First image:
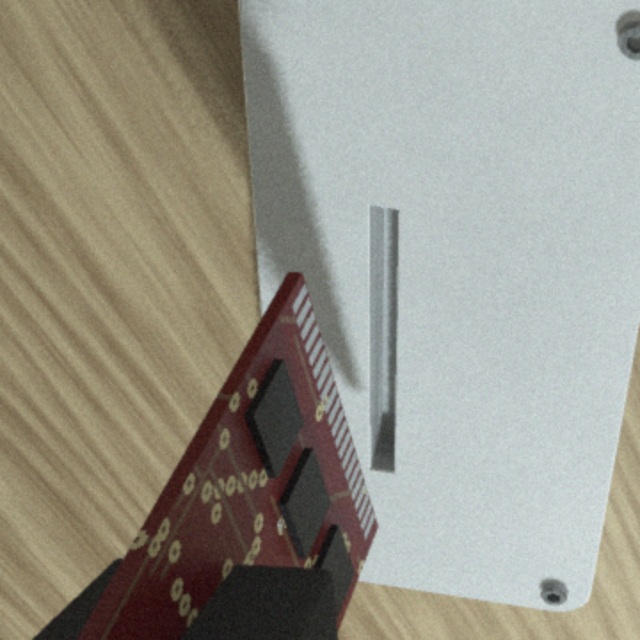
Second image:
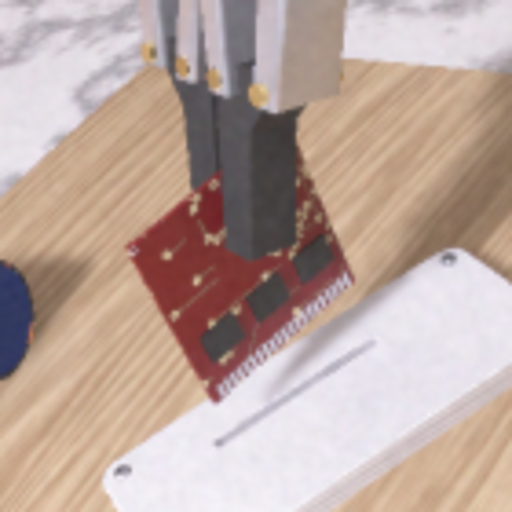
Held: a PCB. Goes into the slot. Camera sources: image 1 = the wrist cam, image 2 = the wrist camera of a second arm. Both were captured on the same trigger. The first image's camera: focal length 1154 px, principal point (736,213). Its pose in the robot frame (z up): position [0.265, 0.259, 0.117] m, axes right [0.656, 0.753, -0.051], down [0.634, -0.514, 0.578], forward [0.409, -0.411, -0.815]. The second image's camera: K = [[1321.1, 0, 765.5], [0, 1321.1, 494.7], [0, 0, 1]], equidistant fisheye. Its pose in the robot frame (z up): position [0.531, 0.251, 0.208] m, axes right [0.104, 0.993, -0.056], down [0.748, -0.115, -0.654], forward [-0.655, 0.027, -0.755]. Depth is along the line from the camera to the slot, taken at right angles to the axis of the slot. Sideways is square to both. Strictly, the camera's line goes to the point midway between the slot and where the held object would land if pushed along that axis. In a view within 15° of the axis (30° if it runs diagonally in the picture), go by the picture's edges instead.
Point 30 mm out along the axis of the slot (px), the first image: (300,535)
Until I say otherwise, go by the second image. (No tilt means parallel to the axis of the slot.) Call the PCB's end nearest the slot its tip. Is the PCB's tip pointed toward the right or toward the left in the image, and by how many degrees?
Toward the right, 3.7°
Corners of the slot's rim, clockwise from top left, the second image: (212,440), (373,334), (380,340), (218,448)
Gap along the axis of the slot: 13 mm
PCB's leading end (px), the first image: (338,410)
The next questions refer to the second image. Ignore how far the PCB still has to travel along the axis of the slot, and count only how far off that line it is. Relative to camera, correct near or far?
Near
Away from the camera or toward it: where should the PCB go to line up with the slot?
Toward it
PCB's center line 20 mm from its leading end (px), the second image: (253,276)
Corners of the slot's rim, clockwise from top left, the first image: (369,205), (398,210), (393,472), (369,468)
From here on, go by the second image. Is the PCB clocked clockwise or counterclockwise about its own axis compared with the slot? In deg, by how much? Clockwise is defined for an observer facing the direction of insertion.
9.6° counterclockwise
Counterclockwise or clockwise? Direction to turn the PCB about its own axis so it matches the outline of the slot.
Clockwise
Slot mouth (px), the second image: (297,389)
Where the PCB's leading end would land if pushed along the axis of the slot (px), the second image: (301,382)
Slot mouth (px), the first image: (382,351)
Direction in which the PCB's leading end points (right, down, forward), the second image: [0.11, 0.63, 0.77]
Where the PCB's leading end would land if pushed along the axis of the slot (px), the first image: (372,337)
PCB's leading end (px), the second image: (285,340)
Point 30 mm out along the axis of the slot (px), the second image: (257,293)
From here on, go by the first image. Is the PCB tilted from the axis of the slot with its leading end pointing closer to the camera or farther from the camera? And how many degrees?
3.7° closer
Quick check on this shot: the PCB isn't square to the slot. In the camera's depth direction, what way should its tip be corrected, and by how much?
Away from the camera, 3.7°
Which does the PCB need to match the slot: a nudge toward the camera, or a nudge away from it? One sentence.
It needs a nudge away from the camera.
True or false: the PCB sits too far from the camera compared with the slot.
False
